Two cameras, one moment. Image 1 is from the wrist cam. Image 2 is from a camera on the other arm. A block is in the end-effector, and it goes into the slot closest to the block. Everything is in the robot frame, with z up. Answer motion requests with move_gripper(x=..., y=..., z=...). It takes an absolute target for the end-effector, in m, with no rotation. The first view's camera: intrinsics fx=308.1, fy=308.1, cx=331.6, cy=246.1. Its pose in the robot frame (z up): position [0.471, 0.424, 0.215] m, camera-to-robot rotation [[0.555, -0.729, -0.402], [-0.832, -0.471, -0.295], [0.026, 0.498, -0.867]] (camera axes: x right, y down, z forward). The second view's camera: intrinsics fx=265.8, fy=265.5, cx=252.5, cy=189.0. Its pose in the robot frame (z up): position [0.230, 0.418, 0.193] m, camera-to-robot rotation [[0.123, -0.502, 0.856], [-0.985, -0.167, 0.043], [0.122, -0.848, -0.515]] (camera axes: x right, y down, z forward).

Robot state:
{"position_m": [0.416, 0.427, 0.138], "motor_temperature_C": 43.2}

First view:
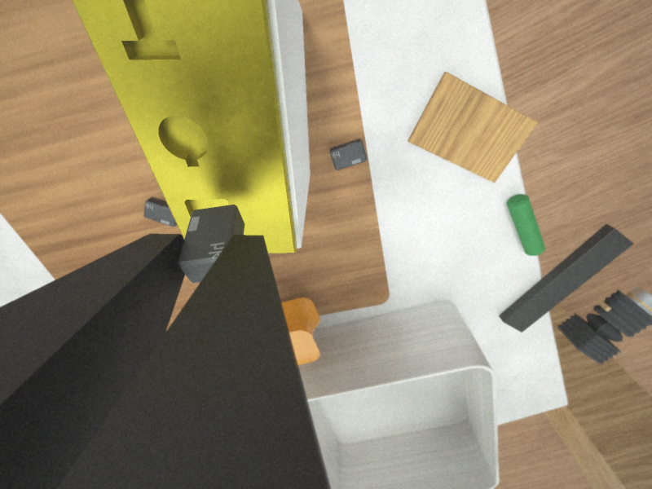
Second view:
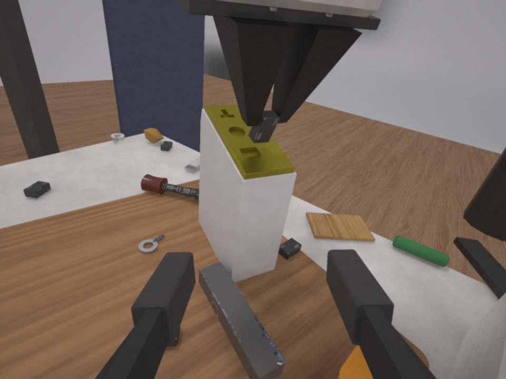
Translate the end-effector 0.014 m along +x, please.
move_gripper(x=0.430, y=0.427, z=0.138)
